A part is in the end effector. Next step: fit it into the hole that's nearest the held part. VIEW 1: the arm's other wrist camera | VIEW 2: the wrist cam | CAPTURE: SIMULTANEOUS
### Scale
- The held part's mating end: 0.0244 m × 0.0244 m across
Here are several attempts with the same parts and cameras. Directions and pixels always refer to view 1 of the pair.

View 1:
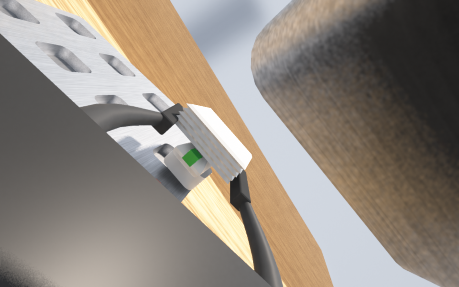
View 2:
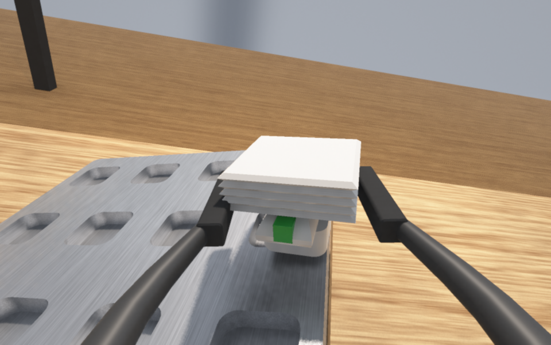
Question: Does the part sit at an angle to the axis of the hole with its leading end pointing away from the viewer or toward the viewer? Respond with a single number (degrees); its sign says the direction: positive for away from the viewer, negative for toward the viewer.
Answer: -5
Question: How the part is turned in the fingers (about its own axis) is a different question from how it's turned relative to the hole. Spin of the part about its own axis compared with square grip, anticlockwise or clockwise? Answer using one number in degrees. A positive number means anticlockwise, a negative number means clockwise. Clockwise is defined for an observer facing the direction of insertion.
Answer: -14
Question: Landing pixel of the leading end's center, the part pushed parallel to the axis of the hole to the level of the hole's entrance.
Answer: (179, 174)

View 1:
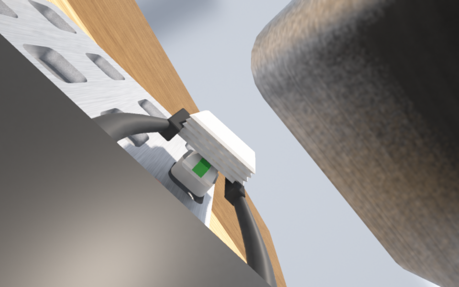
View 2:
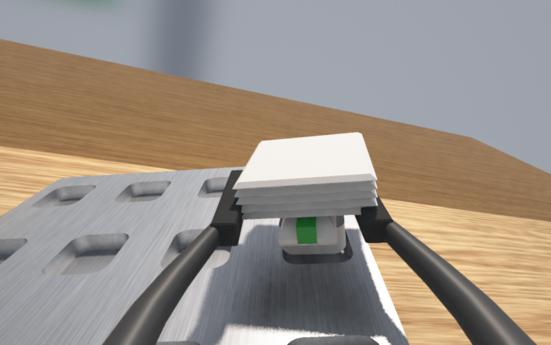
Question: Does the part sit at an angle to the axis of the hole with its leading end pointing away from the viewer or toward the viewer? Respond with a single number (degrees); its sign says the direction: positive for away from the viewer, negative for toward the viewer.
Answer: 1
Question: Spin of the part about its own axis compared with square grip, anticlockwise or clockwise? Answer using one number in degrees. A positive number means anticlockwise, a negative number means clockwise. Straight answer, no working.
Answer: -7
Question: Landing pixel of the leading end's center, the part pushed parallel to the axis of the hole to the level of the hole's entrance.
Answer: (188, 180)

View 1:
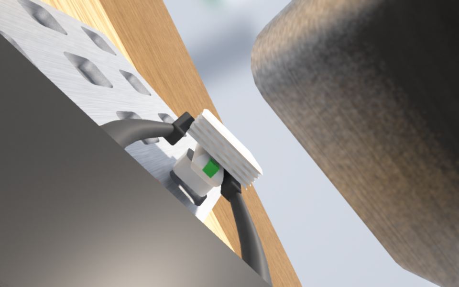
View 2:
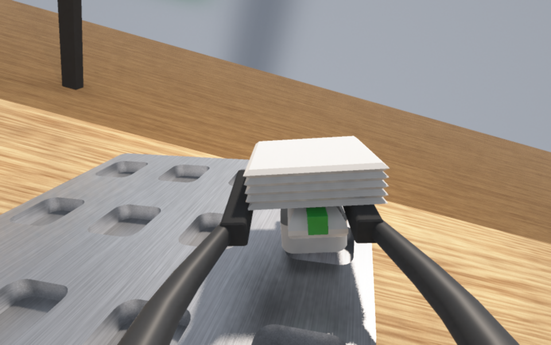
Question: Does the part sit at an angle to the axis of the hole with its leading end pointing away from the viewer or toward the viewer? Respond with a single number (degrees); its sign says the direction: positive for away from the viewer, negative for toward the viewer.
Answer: -5
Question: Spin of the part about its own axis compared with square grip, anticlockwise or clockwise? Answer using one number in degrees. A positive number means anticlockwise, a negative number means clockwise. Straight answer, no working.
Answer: 0
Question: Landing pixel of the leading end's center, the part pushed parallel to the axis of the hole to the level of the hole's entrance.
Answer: (184, 182)

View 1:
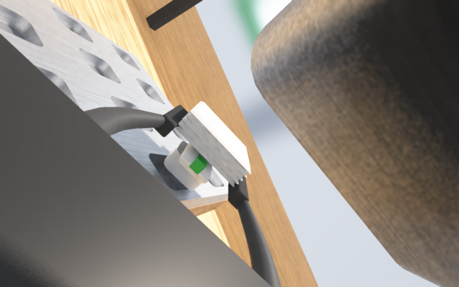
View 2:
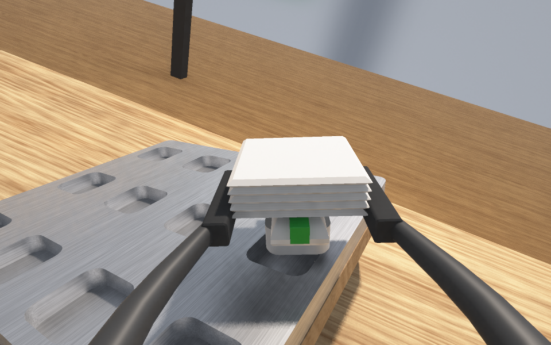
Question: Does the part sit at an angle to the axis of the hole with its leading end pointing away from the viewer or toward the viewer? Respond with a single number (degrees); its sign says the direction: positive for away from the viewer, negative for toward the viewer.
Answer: 0
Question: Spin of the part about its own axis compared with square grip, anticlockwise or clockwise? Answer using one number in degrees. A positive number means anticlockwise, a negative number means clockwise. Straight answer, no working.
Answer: 0
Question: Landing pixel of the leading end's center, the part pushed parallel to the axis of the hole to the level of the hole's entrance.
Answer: (177, 174)

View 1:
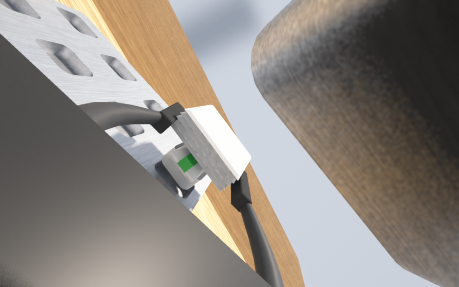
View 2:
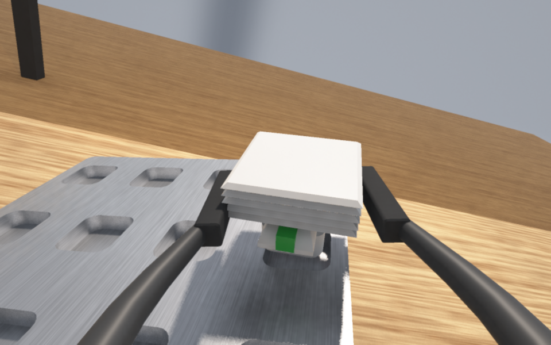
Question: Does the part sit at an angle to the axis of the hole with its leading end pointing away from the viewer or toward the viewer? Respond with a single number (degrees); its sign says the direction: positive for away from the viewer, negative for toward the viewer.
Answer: 4
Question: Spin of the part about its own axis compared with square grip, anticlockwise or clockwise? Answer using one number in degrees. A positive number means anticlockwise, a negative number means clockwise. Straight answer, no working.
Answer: -12
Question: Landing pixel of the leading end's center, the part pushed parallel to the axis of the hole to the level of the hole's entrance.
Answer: (175, 173)
